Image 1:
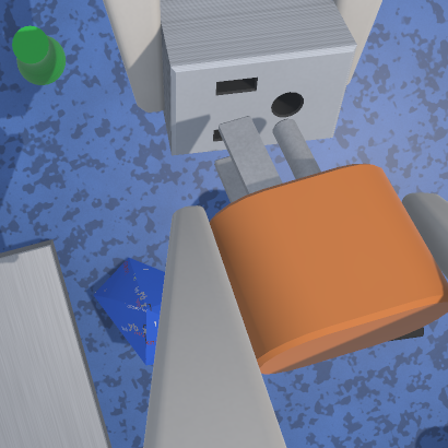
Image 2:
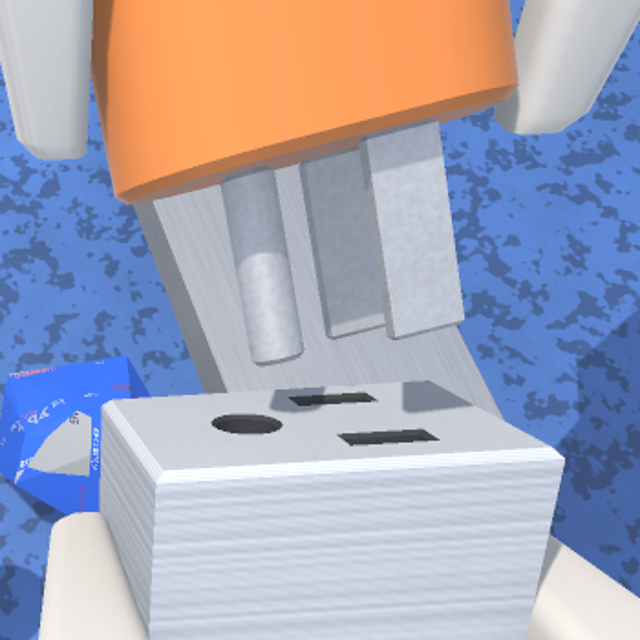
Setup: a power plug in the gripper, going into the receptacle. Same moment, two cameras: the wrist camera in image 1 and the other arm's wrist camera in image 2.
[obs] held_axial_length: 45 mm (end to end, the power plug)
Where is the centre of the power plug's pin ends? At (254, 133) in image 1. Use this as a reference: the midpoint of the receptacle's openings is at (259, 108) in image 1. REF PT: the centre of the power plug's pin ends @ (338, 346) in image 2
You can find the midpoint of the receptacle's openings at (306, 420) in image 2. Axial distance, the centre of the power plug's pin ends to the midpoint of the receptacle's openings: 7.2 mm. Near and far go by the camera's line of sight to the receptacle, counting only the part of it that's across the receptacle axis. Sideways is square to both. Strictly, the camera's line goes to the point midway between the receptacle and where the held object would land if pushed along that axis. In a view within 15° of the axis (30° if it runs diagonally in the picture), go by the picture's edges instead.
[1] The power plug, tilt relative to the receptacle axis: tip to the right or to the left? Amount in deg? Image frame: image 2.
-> 15° right
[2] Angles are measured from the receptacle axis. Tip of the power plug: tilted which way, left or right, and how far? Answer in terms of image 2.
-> 15° to the right
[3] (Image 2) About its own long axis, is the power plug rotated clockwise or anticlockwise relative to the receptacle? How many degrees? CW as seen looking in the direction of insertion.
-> 3° anticlockwise
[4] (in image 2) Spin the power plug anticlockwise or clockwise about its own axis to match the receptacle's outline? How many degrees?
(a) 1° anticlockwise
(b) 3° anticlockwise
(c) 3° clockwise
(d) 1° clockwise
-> c
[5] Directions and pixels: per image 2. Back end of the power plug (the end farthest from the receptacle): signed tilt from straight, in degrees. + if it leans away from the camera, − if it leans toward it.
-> 7°
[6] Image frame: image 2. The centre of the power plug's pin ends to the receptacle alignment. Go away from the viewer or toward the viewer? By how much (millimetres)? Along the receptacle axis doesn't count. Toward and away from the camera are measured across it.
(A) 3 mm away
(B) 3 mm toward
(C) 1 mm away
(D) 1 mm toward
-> D
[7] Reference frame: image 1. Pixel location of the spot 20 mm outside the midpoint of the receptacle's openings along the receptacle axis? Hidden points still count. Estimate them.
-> (282, 177)
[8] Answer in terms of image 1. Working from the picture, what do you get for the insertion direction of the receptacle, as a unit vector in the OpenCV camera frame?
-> [-0.06, -0.78, 0.63]
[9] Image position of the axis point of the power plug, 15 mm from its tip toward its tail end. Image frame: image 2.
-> (313, 185)
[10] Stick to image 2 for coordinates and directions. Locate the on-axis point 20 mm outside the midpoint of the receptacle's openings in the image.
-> (329, 206)
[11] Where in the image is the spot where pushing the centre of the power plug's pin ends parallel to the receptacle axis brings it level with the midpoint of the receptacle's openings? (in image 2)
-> (330, 418)
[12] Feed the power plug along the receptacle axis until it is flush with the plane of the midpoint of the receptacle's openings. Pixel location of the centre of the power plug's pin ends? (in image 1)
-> (247, 109)
